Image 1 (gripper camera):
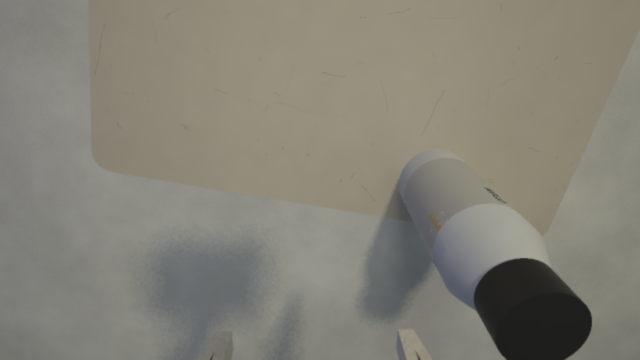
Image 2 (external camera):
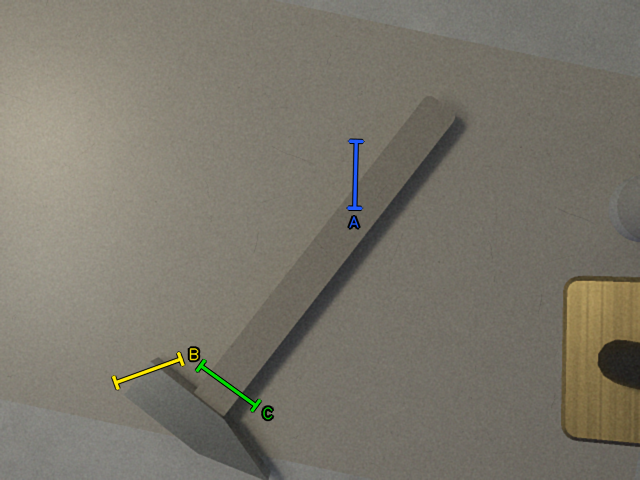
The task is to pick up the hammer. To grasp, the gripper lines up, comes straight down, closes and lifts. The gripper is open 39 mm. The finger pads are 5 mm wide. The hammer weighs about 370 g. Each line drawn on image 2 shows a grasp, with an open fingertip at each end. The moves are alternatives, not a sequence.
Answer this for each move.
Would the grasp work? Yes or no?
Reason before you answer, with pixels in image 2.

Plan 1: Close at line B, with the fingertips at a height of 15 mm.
Open fingertips: (115, 382) and (180, 359)
Way in: clear.
The fingers overlap it by 9 mm from their tips.
They meet a corner or a slope.
That's too steep for friction to hold.
Answer: No

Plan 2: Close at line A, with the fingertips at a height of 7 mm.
Open fingertips: (354, 208) and (356, 141)
Way in: a finger hits the hammer at (360, 206).
Answer: No
